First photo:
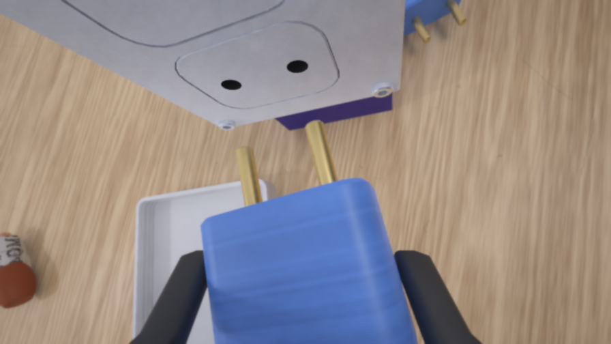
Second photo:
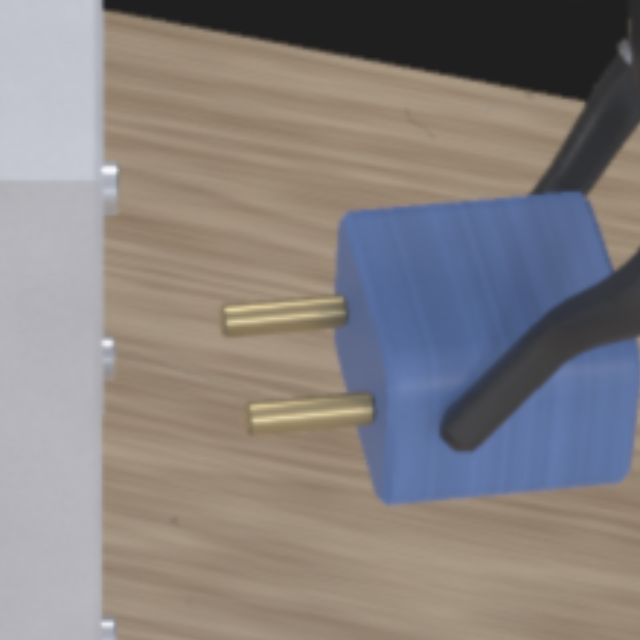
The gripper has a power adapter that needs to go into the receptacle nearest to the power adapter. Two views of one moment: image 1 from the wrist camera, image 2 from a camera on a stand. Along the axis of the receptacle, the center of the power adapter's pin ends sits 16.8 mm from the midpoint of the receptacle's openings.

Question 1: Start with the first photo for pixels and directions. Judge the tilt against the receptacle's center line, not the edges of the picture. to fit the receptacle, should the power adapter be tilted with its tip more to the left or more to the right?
right
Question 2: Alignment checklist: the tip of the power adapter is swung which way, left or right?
left
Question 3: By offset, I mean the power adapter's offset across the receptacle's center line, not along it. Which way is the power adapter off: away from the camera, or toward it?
toward
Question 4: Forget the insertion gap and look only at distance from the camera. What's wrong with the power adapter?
Too close to the camera.
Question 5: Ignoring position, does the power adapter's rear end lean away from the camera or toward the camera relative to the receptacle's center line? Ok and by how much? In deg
toward, 3°
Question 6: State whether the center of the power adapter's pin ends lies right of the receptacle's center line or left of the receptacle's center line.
right
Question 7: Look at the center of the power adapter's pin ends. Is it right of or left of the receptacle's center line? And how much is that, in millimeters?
right, 3 mm
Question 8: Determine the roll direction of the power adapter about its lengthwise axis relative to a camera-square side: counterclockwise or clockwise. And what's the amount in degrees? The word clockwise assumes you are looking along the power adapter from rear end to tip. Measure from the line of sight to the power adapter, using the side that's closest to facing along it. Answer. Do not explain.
counterclockwise, 21°
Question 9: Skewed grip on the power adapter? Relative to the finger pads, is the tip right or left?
left
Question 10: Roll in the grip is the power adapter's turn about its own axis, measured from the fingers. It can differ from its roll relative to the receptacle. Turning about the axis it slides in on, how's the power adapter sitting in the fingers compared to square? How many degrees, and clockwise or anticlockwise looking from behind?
19 degrees anticlockwise
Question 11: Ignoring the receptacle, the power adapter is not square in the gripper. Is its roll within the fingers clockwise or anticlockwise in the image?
Anticlockwise
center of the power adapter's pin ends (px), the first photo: (277, 136)
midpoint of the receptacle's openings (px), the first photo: (263, 76)
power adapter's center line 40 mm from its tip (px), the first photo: (314, 313)
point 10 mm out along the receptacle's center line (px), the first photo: (265, 112)
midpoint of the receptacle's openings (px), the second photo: (101, 383)
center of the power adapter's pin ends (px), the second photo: (233, 370)
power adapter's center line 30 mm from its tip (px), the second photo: (462, 349)
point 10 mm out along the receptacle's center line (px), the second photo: (180, 383)
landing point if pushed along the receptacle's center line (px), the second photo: (101, 369)
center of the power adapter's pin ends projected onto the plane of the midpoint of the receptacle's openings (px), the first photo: (273, 74)
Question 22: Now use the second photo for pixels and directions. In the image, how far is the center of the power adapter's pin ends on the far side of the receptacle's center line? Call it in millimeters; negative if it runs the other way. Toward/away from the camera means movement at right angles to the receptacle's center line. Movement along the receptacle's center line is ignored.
2
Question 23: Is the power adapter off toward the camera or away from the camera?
away from the camera
